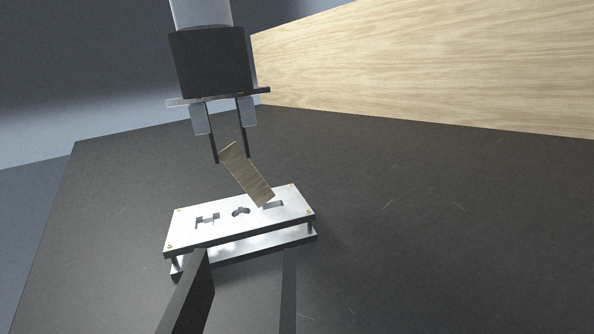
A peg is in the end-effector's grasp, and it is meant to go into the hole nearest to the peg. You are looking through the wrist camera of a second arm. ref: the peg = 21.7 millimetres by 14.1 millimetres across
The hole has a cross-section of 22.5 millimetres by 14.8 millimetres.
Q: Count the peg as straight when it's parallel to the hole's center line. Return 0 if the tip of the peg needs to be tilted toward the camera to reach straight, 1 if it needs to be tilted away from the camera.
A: 1
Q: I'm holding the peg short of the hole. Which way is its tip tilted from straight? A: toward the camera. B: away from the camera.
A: A
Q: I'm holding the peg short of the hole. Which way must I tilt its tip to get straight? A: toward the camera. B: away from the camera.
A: B
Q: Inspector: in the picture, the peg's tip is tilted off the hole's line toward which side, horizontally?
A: Right
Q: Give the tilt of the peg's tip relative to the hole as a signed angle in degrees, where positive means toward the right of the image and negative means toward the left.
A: +27°
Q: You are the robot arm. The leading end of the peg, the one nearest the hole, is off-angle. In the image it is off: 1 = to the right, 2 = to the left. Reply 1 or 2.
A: 1
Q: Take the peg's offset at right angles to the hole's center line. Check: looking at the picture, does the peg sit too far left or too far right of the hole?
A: Too far left
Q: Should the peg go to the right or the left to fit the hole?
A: It should go to the right.
